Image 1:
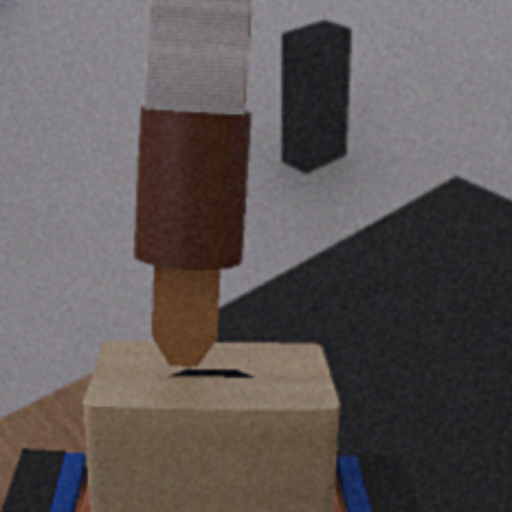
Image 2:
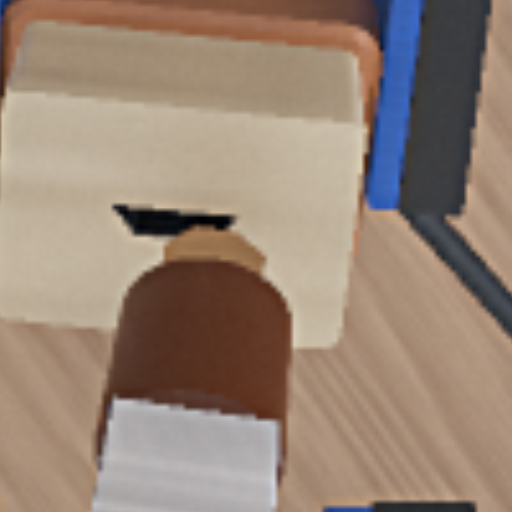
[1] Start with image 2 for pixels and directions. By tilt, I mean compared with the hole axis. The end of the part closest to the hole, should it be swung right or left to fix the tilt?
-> It should be swung left.
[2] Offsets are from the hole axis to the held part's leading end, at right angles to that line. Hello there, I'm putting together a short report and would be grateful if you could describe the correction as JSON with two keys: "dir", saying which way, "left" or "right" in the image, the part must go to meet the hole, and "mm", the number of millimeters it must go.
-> {"dir": "left", "mm": 2.6}
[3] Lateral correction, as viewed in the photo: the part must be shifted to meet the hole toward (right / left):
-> Left
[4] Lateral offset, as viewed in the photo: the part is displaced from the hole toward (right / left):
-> Right
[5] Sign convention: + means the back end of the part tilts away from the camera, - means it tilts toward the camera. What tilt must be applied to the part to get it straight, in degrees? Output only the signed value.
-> -2
